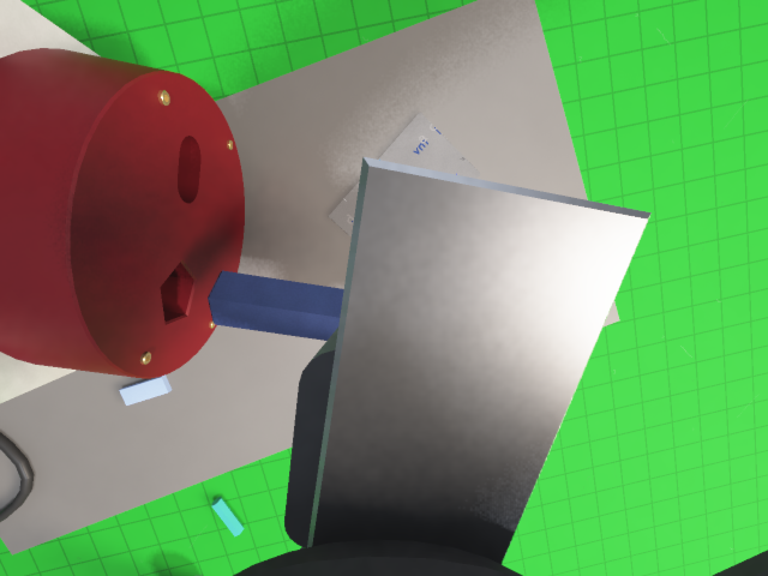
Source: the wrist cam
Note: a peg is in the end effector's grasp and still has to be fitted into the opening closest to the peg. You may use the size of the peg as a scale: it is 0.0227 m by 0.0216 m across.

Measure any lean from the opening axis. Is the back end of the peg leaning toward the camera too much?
Yes
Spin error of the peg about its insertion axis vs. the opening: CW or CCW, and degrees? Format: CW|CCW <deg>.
CCW 11
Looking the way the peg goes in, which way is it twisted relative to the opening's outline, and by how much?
Counterclockwise, 11°
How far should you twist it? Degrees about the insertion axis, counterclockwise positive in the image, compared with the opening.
-11
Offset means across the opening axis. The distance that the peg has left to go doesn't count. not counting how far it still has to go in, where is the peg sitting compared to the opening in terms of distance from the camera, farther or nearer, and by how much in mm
nearer, 6 mm
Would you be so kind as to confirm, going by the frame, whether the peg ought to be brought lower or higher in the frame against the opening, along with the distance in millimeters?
Lower, 1 mm
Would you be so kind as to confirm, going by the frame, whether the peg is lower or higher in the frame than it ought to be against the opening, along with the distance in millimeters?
Higher, 1 mm
